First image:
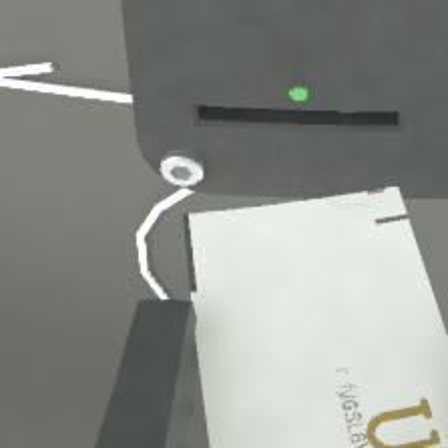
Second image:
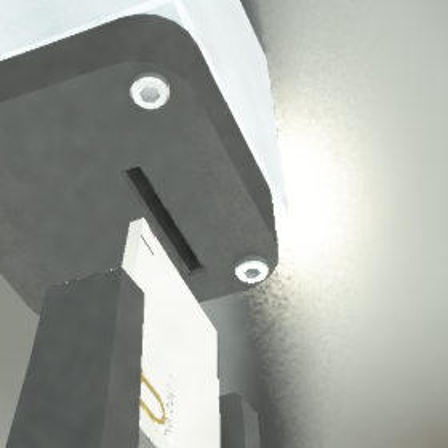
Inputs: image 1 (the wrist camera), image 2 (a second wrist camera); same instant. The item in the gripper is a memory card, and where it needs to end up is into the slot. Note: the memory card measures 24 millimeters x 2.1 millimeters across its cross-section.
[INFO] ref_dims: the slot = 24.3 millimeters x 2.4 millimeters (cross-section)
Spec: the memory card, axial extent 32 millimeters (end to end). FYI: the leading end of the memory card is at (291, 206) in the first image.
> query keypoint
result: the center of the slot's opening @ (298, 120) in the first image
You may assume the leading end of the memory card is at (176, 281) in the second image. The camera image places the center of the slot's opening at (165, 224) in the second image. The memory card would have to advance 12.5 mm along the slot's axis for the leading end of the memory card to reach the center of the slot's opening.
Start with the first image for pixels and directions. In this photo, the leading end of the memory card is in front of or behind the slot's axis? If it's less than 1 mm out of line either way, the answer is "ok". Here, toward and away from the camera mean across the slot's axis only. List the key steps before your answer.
The first image: leading end at (291, 206), slot at (298, 120)
The second image: leading end at (176, 281), slot at (165, 224)
Let g be the gap along the axis, d the offset away from the first image's camera, and s the offset to the right in the first image
s ≈ -0.6 mm
In the first image it looks 10.0 mm out along the axis: 0.68 g + 0.73 d = 10.0
In the second image it looks 8.4 mm out along the axis: 0.69 g - 0.32 d - 0.65 s = 8.4
Solving: g = 12.5 mm, d = 2.0 mm
Answer: behind

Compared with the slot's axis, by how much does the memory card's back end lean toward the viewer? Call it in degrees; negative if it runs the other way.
-4

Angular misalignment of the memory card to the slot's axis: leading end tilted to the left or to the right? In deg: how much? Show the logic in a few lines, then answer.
Leading end at (291, 206)
20 mm back along its center line: (324, 358)
If it were straight, that would be at (287, 353)
The difference has a component of 37.5 px to the right
At about 10.49 px/mm, that's 37.5 / 10.49 = 3.6 mm
Its back end leans asin(3.6 / 20) = 10° that way, so its leading end points to the left
Answer: left, 10 degrees

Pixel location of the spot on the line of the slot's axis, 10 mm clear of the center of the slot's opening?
(297, 179)

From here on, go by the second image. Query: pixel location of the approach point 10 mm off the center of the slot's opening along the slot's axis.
(162, 269)

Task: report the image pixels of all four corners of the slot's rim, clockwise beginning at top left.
(124, 172), (139, 168), (203, 269), (189, 273)

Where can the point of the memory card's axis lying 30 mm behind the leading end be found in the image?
(165, 432)

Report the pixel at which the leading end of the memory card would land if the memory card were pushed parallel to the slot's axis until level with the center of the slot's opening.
(178, 223)

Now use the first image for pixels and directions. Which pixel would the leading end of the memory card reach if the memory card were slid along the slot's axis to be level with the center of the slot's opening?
(293, 131)
